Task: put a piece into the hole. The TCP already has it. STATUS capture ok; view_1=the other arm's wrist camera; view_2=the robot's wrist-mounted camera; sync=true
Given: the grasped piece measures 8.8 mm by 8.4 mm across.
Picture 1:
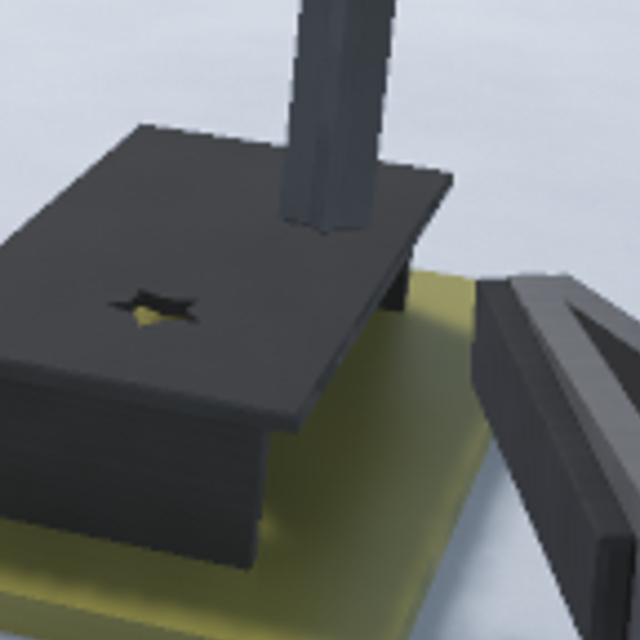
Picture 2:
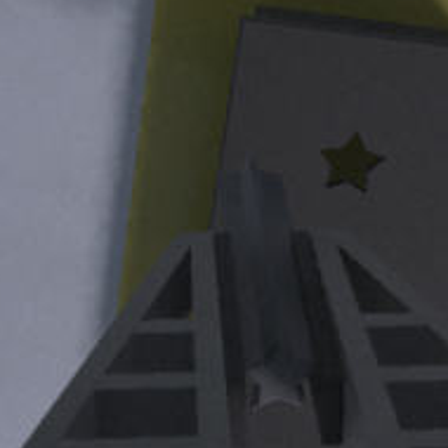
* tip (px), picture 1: x=324, y=223
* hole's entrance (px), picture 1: x=157, y=308
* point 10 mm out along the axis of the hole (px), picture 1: x=164, y=214
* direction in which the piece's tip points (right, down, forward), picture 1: [-0.06, 0.93, 0.36]
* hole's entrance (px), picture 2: x=350, y=164
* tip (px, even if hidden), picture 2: x=248, y=183
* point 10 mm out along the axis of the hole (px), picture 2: x=360, y=189
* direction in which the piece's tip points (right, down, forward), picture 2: [-0.01, -0.41, 0.91]
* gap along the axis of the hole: 12 mm
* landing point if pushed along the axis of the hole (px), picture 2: x=244, y=154
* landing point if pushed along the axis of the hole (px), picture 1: x=312, y=334
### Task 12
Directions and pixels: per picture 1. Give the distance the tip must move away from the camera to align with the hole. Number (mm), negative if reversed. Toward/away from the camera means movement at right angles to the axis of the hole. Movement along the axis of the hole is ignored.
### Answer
+3
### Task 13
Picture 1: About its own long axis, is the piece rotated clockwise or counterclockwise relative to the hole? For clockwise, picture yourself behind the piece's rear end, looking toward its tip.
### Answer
counterclockwise
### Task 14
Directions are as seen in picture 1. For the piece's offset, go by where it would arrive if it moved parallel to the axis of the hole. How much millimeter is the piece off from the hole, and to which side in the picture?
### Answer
16 mm to the right
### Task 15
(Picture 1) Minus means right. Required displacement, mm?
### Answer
16 mm
